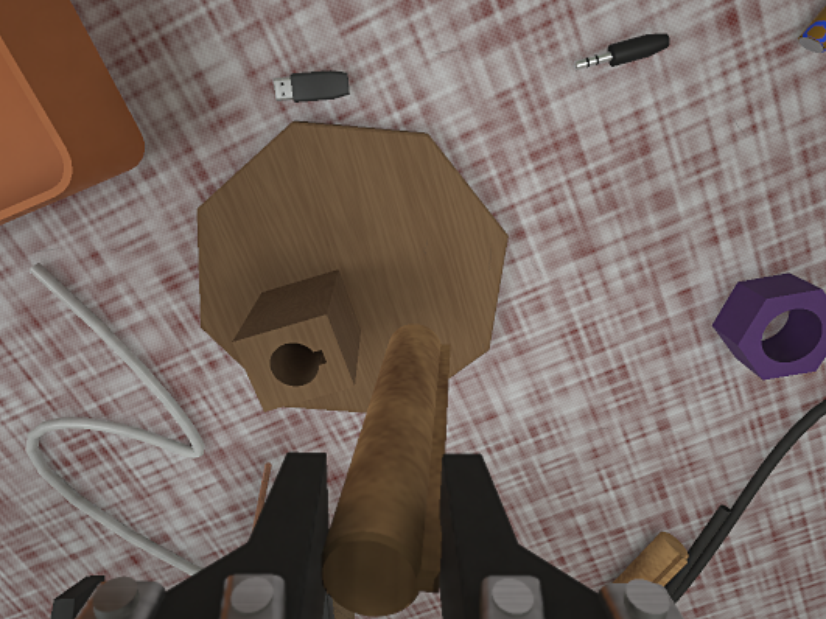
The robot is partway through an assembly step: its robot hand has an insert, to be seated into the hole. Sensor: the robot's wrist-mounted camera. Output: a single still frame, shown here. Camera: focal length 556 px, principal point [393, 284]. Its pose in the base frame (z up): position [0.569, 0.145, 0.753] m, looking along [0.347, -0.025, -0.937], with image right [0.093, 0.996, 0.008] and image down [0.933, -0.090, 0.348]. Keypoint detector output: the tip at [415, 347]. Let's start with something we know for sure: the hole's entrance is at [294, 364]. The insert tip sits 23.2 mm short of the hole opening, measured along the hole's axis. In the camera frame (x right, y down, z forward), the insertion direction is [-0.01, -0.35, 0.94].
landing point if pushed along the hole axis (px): [412, 316]
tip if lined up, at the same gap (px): [282, 400]
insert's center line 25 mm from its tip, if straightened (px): [419, 391]
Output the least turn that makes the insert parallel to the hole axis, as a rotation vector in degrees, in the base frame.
[-7, 4, 0]
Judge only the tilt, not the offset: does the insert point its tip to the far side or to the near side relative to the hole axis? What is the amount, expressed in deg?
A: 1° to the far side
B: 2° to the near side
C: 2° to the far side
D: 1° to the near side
C
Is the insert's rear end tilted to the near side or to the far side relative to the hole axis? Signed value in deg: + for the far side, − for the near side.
-2
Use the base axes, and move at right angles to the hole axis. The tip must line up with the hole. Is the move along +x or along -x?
+x
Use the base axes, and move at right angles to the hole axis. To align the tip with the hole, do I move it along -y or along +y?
-y
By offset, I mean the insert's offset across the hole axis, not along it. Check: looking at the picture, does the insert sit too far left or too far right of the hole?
Too far right
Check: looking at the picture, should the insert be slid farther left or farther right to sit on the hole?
Farther left
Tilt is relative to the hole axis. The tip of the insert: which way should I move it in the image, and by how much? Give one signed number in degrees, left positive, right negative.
8°
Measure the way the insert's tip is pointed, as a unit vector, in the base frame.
[0.07, 0.12, -0.99]
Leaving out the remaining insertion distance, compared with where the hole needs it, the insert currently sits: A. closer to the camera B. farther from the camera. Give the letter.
A
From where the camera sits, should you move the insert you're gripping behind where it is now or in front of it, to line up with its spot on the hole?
Behind
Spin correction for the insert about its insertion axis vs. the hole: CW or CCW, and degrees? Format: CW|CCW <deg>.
CCW 18
